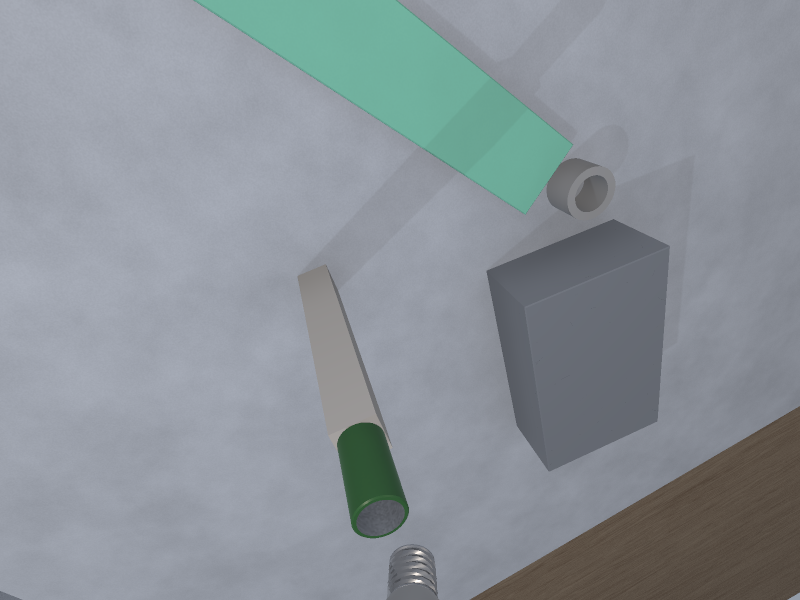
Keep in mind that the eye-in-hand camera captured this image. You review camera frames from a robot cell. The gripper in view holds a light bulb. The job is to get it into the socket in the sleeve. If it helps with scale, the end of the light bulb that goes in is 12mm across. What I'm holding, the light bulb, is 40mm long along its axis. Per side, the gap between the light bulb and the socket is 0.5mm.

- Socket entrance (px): [380, 518]
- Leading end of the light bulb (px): [412, 561]
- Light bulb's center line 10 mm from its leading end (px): [412, 597]
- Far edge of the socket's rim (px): [385, 533]
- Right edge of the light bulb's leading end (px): [434, 557]
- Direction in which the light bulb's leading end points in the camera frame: [0.01, -0.28, 0.96]
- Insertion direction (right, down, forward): [-0.26, -0.41, 0.87]
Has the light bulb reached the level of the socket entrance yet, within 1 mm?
No
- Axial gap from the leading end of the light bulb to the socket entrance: 9.7 mm
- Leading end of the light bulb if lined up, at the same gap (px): [389, 551]
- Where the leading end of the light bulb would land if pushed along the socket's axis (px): [402, 528]
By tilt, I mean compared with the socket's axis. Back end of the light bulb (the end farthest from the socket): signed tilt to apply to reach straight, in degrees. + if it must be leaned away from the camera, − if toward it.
12°
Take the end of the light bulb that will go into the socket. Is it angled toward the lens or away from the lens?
Away from the lens
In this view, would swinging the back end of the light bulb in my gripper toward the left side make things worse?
Yes
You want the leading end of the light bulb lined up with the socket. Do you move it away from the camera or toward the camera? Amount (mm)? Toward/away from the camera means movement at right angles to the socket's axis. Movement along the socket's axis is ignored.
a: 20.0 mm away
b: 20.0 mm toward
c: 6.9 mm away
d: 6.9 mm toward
d
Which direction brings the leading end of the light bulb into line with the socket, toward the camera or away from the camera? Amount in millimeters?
Toward, 6.9 mm
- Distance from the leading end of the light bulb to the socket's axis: 8.4 mm
